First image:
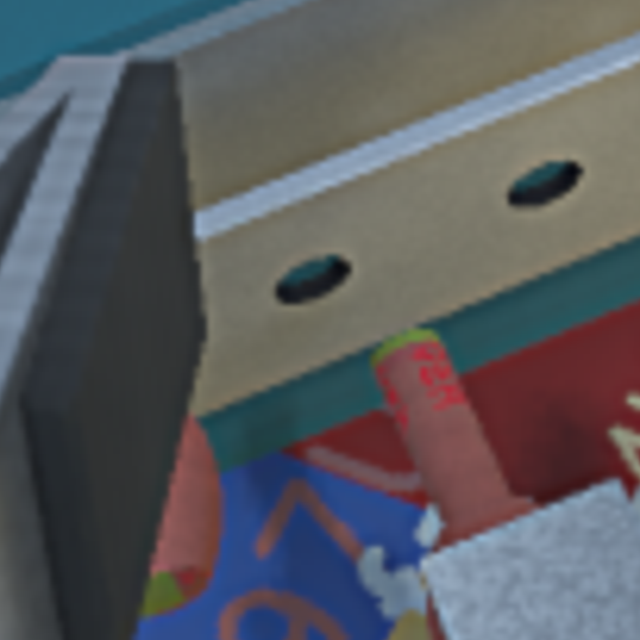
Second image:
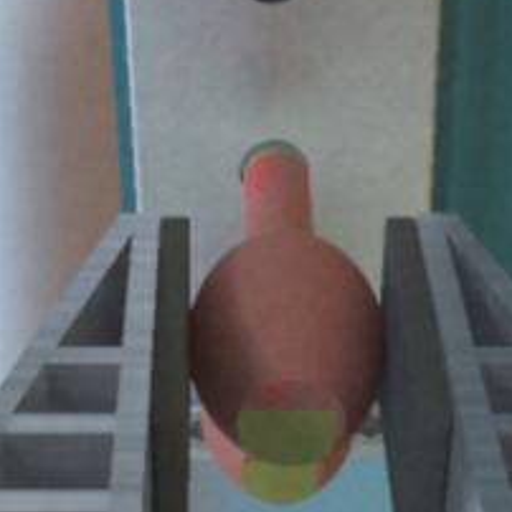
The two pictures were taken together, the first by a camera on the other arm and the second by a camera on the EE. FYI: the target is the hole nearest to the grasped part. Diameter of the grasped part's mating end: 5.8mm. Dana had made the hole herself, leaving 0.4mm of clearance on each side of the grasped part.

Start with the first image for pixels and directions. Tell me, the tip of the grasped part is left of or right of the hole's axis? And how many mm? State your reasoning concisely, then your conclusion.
Leading end at (403, 348), hole at (312, 280)
Gap along the axis ≈ 8.9 mm
Pushed straight in, it lands at (362, 259)
Its miss has a component of 54.7 px right
Scale that way ≈ 12.45 px/mm
Offset = 54.7 / 12.45 = 4.4 mm
So: right, 4.4 mm
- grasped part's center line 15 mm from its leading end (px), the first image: (475, 507)
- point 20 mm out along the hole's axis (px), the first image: (404, 487)
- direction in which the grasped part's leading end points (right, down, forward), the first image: [-0.41, -0.80, 0.44]
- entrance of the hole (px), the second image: (274, 170)
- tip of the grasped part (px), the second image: (276, 175)
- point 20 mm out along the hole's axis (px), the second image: (281, 283)
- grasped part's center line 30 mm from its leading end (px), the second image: (288, 368)
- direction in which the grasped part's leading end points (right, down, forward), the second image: [0.00, -0.55, 0.83]
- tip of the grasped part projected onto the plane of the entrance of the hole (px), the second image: (273, 129)
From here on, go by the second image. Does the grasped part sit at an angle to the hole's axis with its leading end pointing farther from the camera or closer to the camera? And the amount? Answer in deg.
0 deg
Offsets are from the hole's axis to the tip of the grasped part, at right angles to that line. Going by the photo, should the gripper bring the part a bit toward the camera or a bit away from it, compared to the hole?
A bit away from the camera, 4.4 mm.
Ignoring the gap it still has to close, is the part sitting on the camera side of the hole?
Yes
